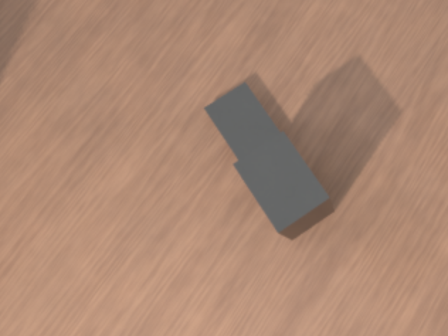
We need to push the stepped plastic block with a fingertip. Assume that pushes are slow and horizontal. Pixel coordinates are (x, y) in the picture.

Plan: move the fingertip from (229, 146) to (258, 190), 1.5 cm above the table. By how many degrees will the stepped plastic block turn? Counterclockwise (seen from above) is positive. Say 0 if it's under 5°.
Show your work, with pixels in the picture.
In the picture, it goes mostly down.
The center of mass is at (281, 179).
The push's line passes left of the center of mass.
Pushing down, left of the center of mass, turns it counterclockwise.
Answer: 10
